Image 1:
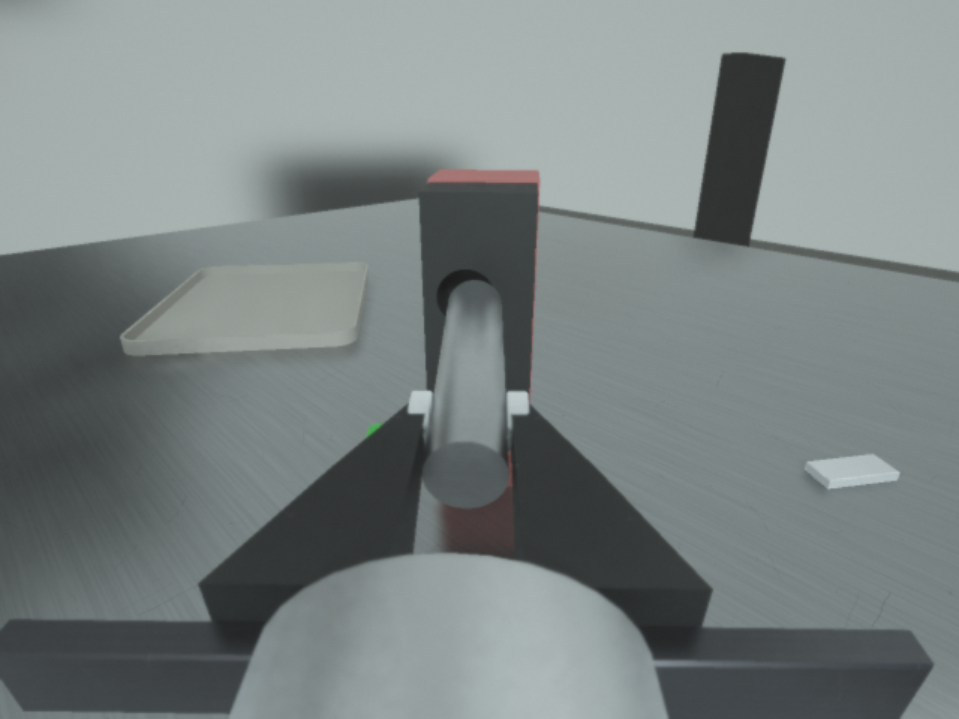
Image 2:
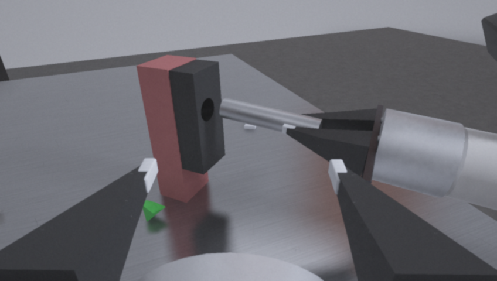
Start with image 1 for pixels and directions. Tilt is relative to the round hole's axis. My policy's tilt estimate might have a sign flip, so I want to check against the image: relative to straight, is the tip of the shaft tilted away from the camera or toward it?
The tip is tilted toward the camera.
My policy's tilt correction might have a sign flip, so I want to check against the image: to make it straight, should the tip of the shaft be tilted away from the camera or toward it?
The tip should be tilted away from the camera.
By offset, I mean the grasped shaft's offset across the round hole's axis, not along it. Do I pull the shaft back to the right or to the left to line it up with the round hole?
left
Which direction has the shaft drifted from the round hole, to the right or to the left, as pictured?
It has drifted to the right.
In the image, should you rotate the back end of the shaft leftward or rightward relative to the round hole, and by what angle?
Leftward, 5°
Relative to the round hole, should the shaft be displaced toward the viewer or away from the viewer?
Away from the viewer
